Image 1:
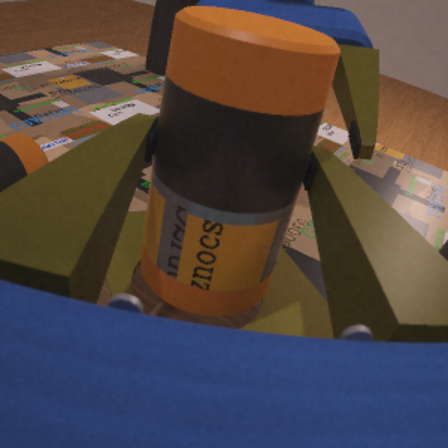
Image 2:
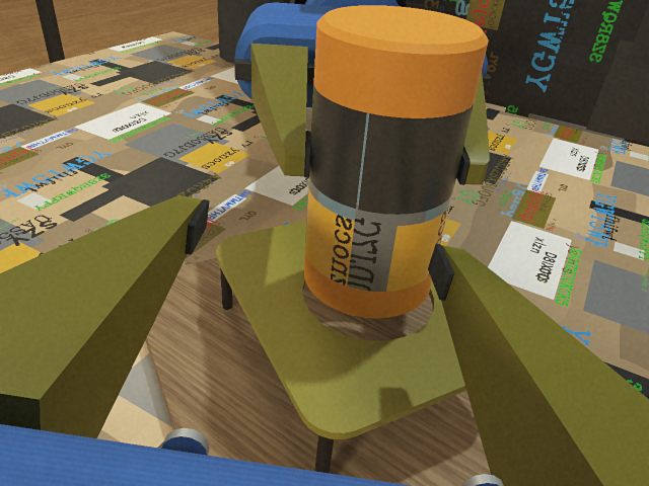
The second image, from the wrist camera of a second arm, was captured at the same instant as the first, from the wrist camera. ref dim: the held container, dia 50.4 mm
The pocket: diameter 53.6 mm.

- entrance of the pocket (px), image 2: [368, 292]
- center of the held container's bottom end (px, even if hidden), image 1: [204, 272]
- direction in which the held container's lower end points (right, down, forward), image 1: [-0.20, 0.89, 0.41]
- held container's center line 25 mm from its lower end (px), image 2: [374, 225]
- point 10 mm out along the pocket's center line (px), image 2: [371, 273]
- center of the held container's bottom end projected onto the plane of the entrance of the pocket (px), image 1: [201, 285]
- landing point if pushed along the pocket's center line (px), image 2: [364, 292]
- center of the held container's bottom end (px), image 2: [366, 278]
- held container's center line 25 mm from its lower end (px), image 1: [216, 221]
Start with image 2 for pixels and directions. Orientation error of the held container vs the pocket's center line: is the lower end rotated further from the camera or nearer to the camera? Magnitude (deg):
0.0 deg
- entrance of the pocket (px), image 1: [198, 284]
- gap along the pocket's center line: 7.4 mm
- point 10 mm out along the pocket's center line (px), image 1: [202, 266]
